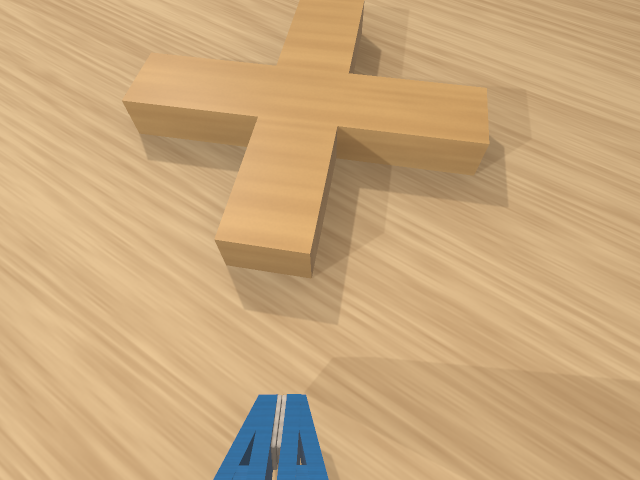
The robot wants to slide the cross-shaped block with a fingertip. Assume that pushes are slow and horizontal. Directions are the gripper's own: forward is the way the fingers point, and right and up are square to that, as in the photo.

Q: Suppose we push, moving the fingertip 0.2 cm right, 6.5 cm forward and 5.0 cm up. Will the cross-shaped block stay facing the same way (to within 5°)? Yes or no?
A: Yes

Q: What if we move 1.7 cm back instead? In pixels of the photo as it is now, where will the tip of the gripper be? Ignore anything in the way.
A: (275, 467)

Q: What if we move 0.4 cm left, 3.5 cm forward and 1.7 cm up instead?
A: (276, 278)

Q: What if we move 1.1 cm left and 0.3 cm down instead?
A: (240, 416)

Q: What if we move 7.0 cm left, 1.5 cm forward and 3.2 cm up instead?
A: (0, 261)

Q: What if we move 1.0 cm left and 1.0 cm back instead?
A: (231, 440)

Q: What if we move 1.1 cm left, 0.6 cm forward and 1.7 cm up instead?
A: (237, 332)
